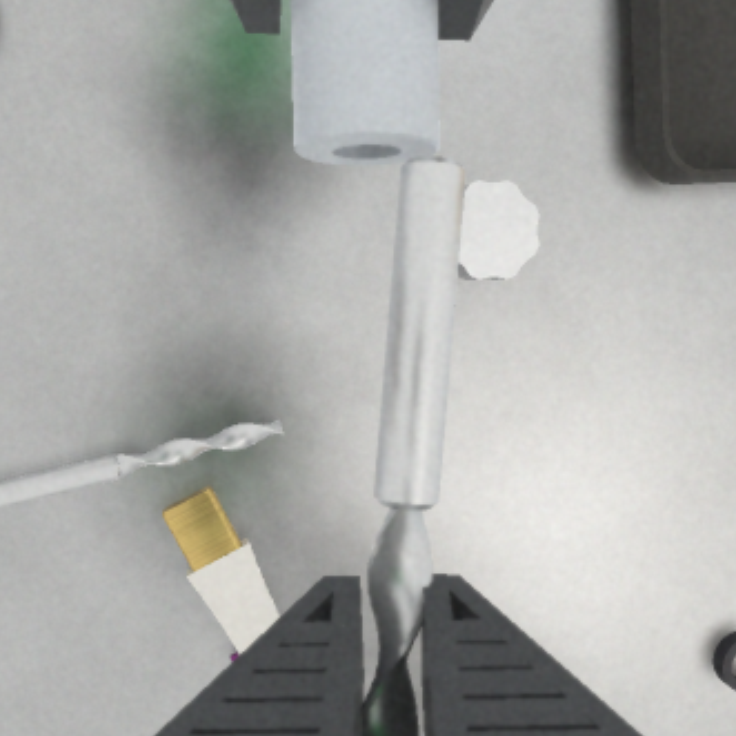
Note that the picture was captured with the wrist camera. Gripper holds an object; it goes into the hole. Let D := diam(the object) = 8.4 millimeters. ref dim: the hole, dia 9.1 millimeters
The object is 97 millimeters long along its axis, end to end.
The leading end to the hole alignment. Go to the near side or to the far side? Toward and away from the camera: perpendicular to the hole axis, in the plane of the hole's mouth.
far side
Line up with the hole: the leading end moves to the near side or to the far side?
far side
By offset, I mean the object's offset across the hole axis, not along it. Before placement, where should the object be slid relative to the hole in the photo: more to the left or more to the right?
It should be slid more to the left.
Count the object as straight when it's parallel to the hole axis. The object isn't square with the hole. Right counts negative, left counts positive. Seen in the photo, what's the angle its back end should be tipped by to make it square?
-5.7°
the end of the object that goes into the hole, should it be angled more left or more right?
left
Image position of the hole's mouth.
(367, 152)
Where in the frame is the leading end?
(433, 163)
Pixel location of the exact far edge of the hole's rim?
(368, 158)
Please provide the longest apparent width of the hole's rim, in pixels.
69
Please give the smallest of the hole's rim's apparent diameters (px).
14
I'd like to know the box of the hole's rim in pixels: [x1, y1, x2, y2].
[332, 144, 401, 158]
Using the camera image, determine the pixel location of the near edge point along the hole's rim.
(365, 144)
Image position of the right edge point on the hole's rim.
(401, 151)
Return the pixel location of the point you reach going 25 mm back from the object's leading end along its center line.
(417, 358)
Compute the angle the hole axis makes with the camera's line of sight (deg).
78.5
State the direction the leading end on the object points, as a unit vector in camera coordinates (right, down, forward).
[0.08, -1.00, 0.00]
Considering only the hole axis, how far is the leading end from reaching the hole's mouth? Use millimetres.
2.3 mm
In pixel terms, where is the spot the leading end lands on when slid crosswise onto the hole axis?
(367, 170)
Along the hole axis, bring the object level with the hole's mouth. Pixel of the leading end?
(433, 144)
